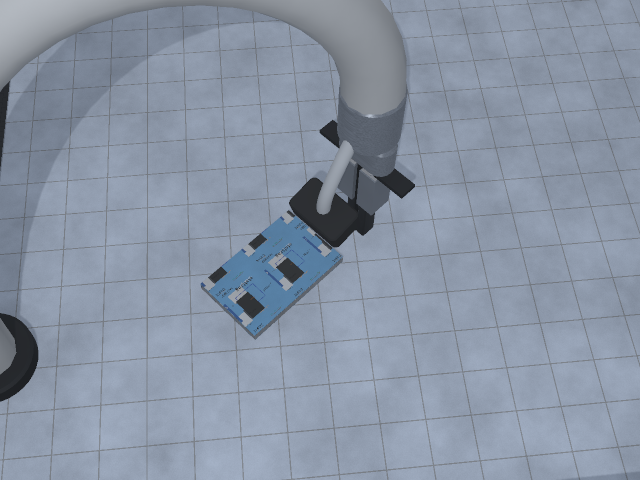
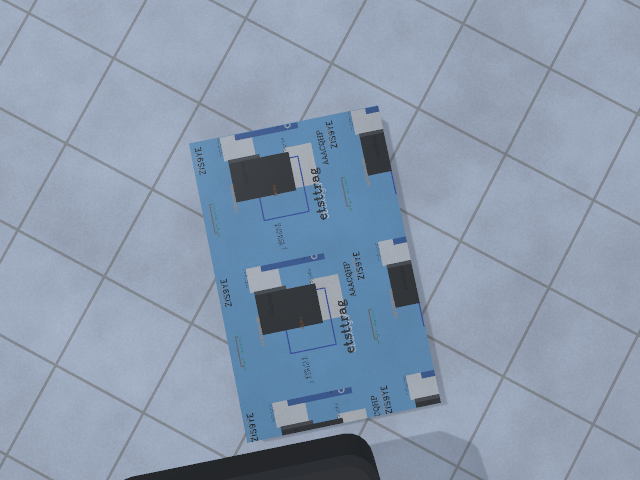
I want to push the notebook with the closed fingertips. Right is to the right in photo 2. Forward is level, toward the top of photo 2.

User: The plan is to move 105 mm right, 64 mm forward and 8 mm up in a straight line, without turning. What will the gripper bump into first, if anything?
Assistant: Nothing
